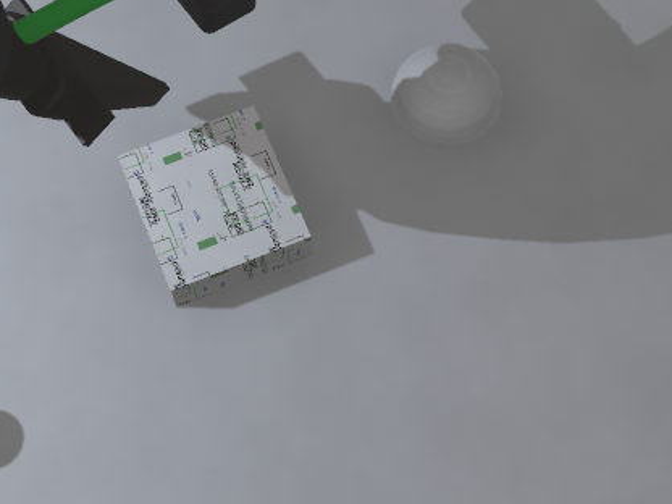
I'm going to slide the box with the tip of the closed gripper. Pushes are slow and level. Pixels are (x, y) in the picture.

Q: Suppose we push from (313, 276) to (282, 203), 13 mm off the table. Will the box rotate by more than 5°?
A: Yes.
